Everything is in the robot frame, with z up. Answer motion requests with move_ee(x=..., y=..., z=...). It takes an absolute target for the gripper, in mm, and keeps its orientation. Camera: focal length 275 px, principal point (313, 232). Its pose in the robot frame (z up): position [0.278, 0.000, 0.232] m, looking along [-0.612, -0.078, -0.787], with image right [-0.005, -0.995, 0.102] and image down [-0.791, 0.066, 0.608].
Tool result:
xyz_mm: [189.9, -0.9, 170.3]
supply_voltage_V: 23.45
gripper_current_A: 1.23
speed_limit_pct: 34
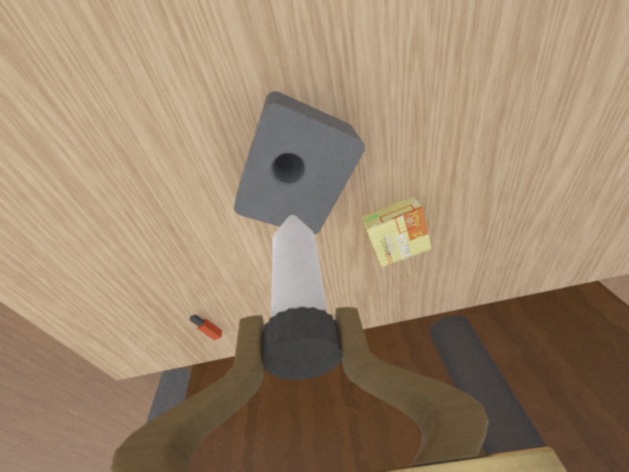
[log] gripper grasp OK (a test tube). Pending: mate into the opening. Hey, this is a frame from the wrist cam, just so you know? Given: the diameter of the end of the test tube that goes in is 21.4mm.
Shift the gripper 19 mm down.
move_ee(x=189.9, y=-0.9, z=151.3)

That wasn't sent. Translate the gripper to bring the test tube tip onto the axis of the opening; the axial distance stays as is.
move_ee(x=189.9, y=-0.9, z=170.3)
